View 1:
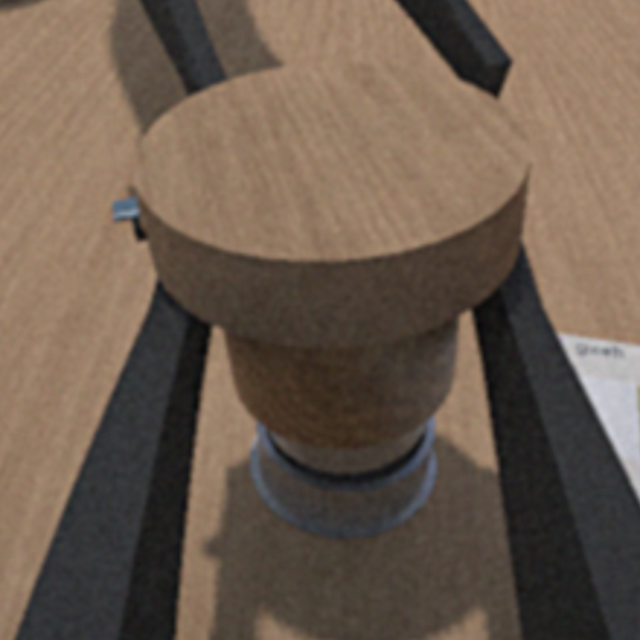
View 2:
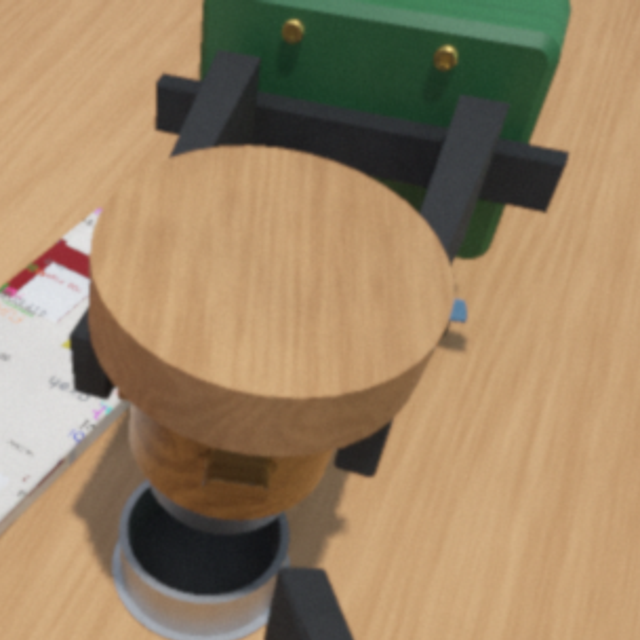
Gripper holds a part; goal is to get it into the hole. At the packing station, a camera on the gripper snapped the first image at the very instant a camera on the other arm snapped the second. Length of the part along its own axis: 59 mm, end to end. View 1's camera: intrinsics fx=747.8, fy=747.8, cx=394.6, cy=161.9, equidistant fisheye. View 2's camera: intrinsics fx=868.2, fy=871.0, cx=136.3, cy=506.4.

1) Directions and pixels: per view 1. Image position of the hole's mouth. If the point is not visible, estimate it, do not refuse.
(346, 418)

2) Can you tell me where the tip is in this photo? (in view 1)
(347, 410)

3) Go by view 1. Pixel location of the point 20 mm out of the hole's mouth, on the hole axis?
(350, 353)

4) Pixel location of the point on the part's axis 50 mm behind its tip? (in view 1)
(333, 192)

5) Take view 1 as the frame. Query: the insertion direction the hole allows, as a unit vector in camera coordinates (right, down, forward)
[-0.09, 0.85, 0.51]

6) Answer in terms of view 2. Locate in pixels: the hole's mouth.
(203, 529)

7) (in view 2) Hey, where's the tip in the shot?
(219, 474)

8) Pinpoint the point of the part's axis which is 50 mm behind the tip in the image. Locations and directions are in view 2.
(261, 301)

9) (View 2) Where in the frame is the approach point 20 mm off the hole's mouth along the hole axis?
(208, 472)

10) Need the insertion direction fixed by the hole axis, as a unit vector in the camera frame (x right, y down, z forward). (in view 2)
[0.01, 0.59, 0.81]

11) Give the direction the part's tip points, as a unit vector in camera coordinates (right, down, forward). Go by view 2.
[-0.06, 0.55, 0.83]

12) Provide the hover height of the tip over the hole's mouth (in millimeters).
11 mm

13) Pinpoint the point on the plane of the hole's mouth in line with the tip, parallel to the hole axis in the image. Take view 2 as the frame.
(216, 505)

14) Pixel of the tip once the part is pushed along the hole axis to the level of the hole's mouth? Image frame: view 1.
(344, 445)

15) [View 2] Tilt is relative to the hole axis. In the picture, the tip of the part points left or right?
left

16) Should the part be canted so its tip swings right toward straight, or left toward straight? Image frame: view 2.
Right

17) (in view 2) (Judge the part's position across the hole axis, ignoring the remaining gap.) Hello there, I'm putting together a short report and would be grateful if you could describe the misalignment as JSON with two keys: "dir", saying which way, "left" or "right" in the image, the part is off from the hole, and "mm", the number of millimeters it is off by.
{"dir": "right", "mm": 2}

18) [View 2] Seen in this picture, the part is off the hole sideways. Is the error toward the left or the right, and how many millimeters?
Toward the right, 2 mm

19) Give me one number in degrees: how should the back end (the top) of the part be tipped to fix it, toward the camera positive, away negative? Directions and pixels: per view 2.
-2°

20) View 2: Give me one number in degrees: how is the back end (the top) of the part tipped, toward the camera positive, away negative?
+2°

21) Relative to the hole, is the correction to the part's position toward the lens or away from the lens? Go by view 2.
Toward the lens
